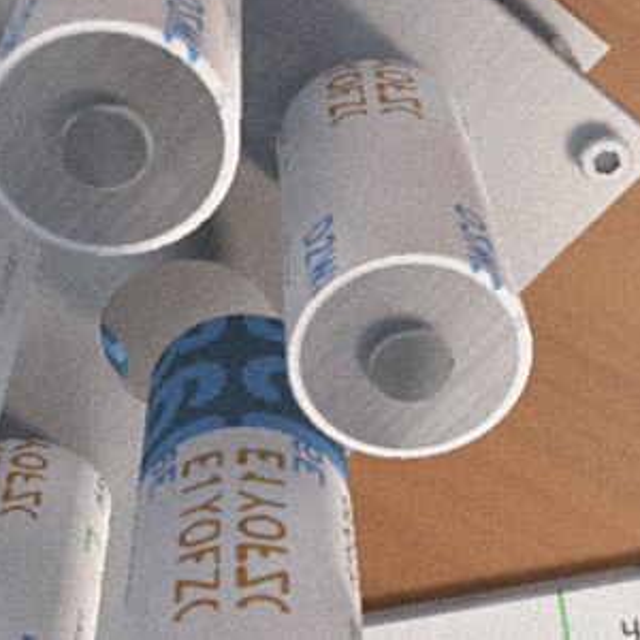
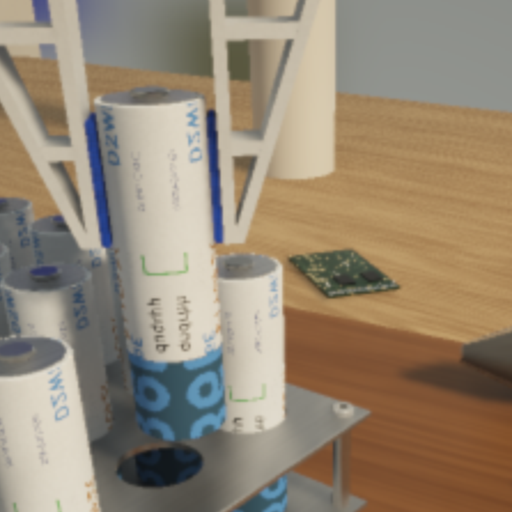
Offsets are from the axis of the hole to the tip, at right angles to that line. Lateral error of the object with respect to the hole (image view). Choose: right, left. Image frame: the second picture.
Right
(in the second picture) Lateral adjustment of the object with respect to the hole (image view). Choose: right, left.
Left
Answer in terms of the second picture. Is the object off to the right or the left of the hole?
It's off to the right.
